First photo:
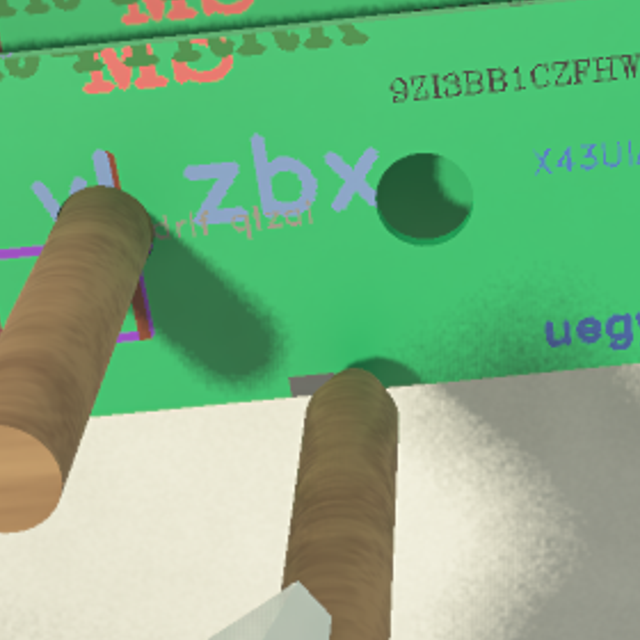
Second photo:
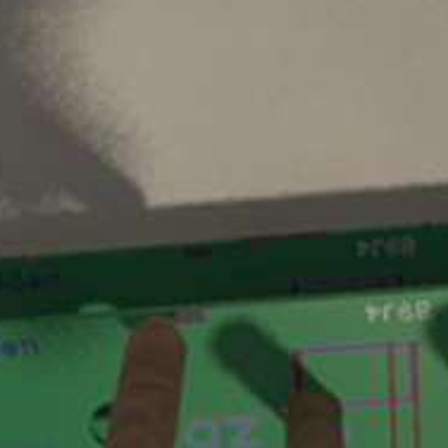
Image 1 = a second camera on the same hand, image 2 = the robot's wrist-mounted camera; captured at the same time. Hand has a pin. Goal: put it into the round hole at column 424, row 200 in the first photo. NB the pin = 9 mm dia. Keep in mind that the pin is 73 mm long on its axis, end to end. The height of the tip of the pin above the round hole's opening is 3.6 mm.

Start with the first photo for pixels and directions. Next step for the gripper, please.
Move the pin 5.6 mm to the right and 19.1 mm nearer to the camera. Then push it straight in.
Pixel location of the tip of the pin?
(354, 394)
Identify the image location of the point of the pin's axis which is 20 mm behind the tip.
(345, 493)
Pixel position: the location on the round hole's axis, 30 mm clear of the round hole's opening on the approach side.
(422, 329)
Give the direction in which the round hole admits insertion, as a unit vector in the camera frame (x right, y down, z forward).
[-0.03, -0.49, 0.87]
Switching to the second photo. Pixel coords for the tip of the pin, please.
(158, 332)
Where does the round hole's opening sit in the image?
(119, 426)
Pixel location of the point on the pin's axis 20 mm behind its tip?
(147, 402)
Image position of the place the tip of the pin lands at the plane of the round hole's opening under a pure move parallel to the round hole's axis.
(160, 321)
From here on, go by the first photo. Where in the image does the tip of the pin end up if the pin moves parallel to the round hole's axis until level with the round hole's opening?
(355, 378)
